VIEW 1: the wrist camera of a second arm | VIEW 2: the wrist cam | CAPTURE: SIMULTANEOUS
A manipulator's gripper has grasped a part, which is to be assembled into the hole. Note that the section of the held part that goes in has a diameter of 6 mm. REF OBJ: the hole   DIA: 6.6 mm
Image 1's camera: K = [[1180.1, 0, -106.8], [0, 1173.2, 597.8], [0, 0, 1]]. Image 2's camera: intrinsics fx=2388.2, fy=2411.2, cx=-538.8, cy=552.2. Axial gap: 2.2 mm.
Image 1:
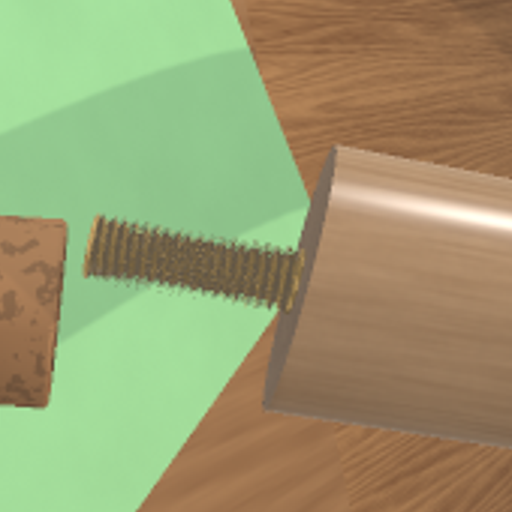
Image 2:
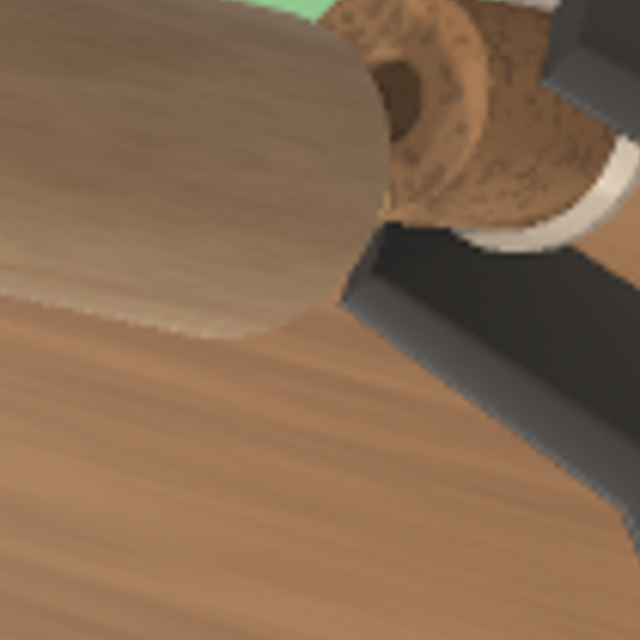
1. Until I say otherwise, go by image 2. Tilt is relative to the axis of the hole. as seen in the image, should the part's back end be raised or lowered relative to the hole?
it should be lowered.

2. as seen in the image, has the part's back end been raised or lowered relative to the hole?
it's been raised.

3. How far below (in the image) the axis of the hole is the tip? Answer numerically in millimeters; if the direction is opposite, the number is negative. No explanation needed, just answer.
7.6

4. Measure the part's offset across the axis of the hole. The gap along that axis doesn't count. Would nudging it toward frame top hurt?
No

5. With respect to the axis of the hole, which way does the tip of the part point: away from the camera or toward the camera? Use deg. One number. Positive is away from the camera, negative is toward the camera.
7
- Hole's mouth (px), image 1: [58, 316]
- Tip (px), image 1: [89, 245]
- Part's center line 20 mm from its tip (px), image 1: [314, 285]
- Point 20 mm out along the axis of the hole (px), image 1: [272, 333]
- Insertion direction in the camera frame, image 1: [-0.98, -0.11, 0.13]
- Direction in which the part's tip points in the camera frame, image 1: [-0.96, -0.23, 0.18]
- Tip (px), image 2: [353, 202]
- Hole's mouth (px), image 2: [376, 100]
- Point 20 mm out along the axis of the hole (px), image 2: [216, 77]
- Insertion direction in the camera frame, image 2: [0.80, -0.03, 0.60]
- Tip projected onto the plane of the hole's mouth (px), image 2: [370, 203]
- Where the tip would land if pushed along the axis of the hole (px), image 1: [64, 244]

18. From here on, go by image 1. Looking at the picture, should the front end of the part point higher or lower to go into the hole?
lower

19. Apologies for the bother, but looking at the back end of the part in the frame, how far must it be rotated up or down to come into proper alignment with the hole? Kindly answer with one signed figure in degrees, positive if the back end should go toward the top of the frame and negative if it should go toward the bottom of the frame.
+6°
